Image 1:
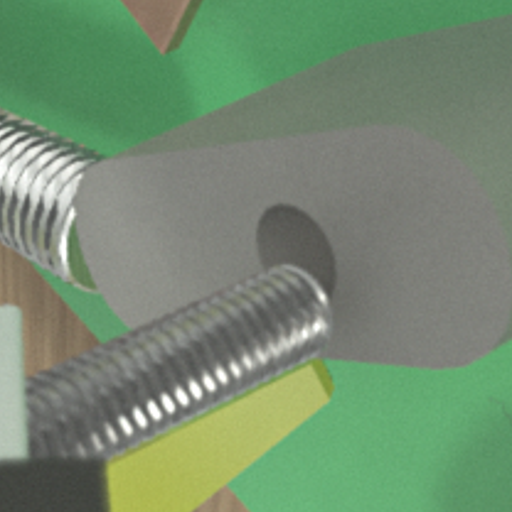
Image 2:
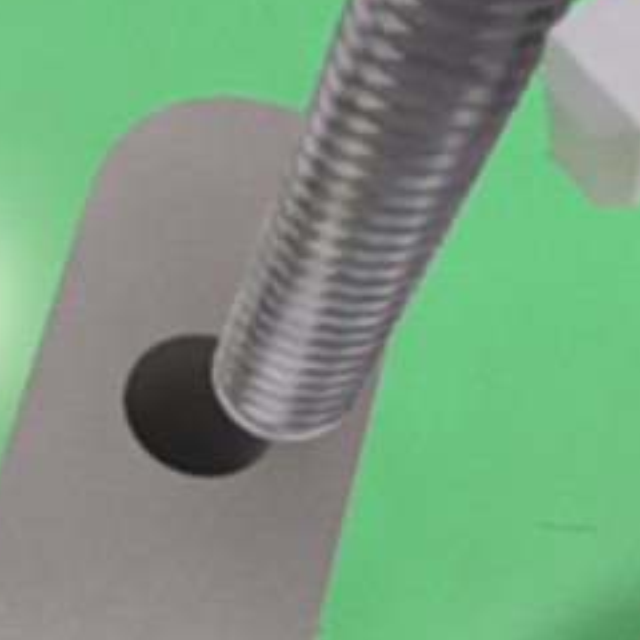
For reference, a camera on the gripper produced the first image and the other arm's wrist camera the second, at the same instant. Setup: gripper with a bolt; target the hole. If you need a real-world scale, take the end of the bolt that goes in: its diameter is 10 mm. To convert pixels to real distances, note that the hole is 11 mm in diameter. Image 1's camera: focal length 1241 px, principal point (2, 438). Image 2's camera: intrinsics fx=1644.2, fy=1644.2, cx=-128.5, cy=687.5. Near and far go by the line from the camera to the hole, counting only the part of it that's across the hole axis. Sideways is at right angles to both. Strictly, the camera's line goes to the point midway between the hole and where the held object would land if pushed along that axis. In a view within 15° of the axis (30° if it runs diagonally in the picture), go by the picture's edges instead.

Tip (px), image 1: (298, 309)
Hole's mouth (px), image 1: (295, 255)
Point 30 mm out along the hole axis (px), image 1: (55, 381)
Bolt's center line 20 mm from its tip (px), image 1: (142, 383)
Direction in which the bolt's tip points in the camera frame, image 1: [0.82, -0.39, 0.43]
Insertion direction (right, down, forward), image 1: [0.81, -0.44, 0.38]
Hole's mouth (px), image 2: (202, 405)
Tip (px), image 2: (283, 381)
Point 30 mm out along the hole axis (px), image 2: (342, 136)
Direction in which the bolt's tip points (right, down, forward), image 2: [0.00, 0.35, 0.94]
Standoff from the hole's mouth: 2.9 mm
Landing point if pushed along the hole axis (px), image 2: (270, 401)
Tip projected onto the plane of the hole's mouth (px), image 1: (319, 297)
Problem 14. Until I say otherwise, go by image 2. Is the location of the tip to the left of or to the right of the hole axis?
Right
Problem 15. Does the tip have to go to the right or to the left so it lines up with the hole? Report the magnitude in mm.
4.0 mm left
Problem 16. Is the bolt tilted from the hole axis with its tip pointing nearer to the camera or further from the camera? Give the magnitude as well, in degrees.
1° nearer
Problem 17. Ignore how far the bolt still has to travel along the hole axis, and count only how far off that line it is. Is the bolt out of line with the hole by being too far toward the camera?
No
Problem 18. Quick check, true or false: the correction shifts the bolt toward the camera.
True
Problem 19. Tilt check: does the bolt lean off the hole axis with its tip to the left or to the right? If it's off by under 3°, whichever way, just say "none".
Right
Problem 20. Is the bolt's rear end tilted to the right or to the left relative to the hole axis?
Left
